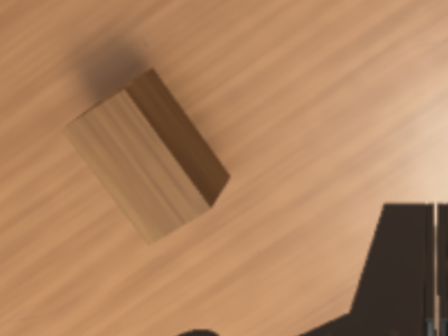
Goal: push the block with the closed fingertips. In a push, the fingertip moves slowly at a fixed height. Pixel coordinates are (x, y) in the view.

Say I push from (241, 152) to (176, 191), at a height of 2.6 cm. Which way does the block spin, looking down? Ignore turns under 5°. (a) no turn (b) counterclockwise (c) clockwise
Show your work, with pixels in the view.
In the view, it goes mostly left.
The center of mass is at (150, 154). Projected to the push's height, it's at (141, 165).
The push's line passes below the center of mass.
Pushing left, below the center of mass, turns it clockwise.
Answer: c
